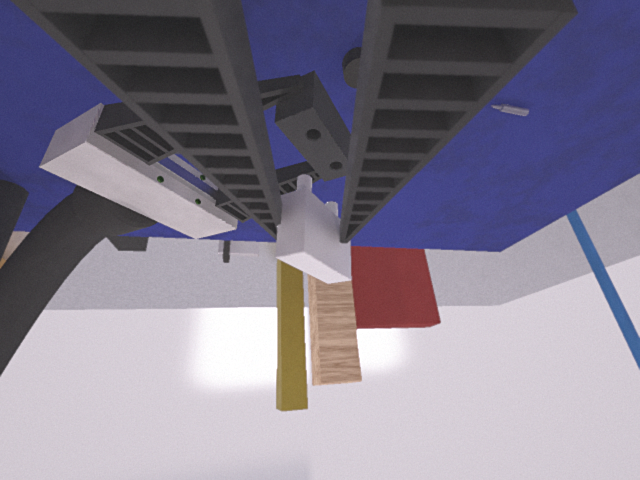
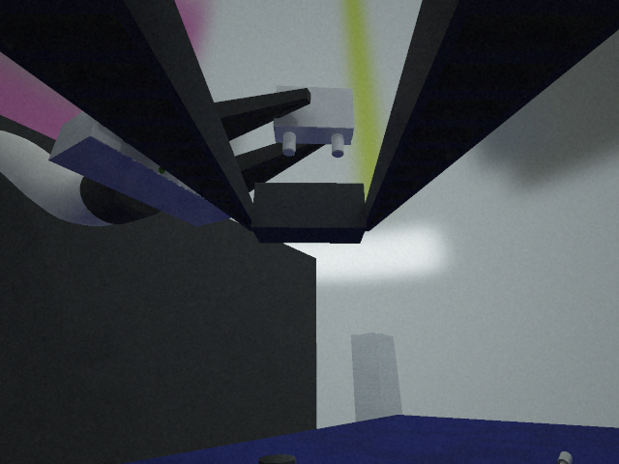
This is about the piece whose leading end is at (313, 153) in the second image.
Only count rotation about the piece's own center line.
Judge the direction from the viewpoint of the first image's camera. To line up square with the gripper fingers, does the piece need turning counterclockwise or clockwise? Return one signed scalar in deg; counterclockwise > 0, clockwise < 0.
-30

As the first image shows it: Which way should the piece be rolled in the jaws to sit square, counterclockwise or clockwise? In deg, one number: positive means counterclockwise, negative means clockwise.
-30

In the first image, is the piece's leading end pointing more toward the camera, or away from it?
away

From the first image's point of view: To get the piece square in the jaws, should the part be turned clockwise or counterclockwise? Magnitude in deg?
30° clockwise
